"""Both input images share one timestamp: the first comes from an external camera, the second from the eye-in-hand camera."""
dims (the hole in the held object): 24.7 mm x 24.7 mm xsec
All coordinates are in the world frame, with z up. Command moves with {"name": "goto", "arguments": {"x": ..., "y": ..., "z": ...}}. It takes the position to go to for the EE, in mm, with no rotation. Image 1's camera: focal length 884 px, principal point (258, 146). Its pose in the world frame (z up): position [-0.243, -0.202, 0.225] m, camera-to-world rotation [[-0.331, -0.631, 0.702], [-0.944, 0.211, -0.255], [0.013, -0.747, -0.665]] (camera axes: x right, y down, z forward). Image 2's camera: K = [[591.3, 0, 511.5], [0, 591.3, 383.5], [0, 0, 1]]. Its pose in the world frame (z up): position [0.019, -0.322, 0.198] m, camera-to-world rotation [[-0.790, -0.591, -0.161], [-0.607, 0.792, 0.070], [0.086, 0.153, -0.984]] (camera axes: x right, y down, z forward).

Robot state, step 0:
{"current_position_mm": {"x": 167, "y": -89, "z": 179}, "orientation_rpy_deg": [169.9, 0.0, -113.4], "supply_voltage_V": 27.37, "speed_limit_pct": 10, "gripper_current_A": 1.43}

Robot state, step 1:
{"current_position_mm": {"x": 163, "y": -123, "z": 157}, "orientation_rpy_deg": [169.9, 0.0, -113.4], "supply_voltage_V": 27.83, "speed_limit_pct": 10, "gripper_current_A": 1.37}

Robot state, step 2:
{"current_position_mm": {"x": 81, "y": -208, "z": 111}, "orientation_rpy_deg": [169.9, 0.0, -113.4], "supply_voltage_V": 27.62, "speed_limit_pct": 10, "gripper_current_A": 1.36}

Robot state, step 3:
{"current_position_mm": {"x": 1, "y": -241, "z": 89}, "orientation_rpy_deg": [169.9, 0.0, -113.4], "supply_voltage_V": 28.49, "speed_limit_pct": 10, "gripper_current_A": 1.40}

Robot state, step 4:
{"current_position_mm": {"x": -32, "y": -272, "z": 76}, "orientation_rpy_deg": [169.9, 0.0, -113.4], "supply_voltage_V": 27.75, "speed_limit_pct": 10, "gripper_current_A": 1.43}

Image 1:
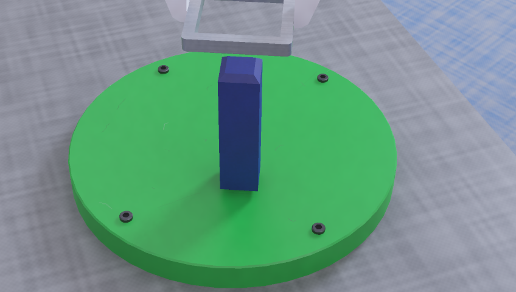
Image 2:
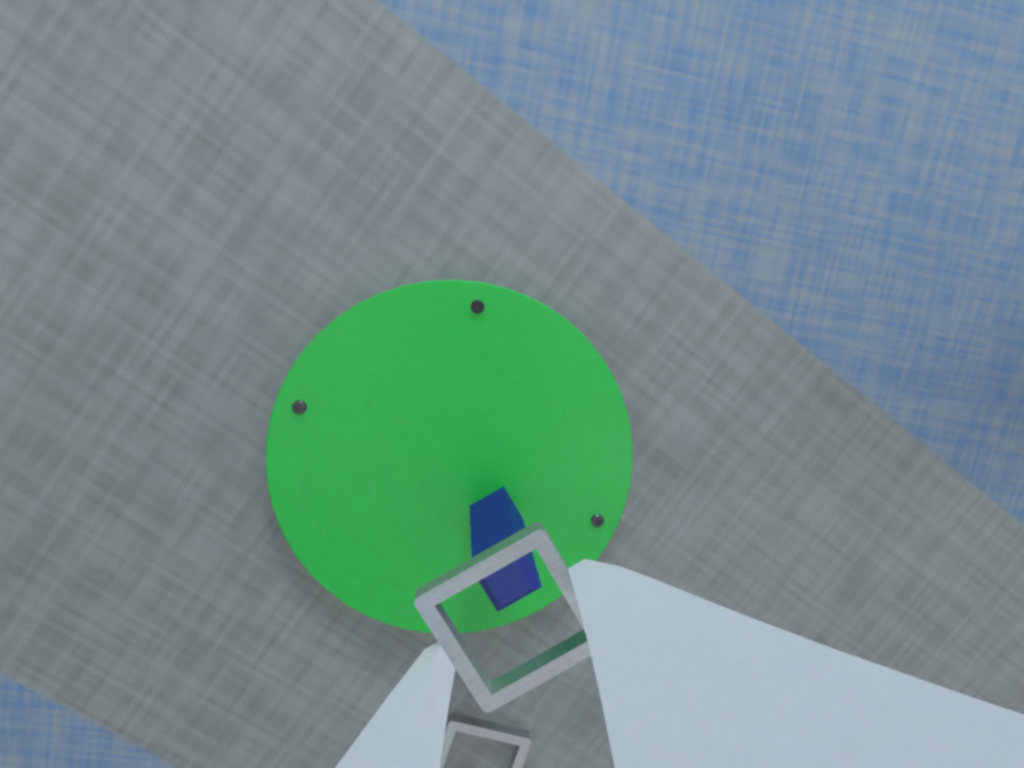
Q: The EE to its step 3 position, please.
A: {"name": "goto", "arguments": {"x": 1, "y": -241, "z": 89}}

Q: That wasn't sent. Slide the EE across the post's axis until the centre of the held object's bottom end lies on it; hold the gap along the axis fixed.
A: {"name": "goto", "arguments": {"x": -33, "y": -272, "z": 76}}

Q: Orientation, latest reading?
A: [169.9, 0.0, -113.4]
